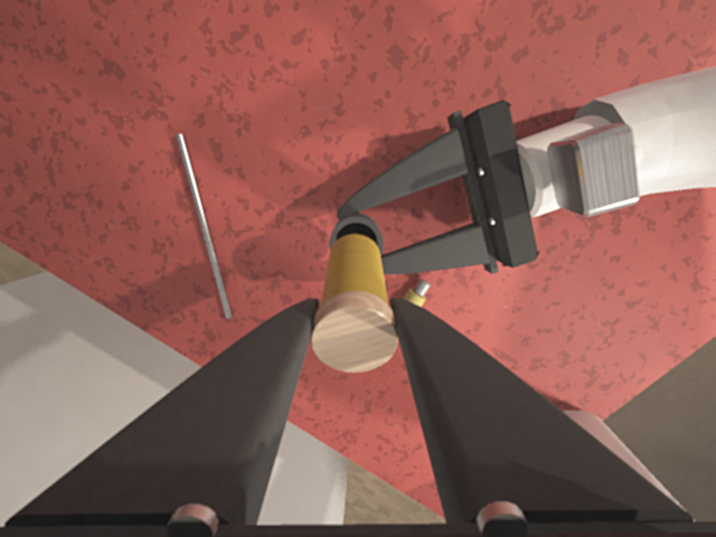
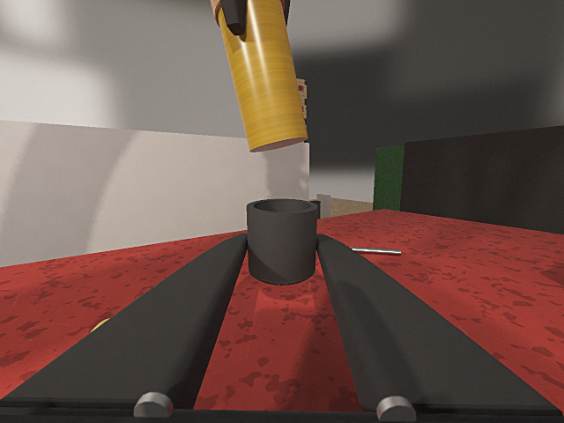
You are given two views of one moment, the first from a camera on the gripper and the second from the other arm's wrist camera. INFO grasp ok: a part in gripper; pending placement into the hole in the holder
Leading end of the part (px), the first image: (354, 258)
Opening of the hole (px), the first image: (356, 244)
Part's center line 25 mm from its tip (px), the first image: (354, 281)
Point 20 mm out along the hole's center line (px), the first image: (356, 250)
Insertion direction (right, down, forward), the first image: [0.00, -0.26, 0.96]
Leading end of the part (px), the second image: (278, 145)
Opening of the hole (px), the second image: (282, 205)
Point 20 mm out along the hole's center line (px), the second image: (282, 165)
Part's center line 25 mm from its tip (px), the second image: (267, 91)
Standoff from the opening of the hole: 29 mm
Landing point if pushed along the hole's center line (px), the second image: (278, 204)
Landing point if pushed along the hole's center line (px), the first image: (354, 247)
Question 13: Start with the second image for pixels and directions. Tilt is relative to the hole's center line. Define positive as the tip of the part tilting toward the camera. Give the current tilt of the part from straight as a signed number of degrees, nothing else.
4
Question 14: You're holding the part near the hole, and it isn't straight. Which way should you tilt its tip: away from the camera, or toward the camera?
away
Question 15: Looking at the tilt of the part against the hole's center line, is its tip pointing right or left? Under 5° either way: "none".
Right
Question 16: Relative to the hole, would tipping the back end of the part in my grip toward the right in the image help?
Yes
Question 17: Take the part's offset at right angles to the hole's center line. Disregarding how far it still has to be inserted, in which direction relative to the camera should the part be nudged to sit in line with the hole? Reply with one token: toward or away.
toward
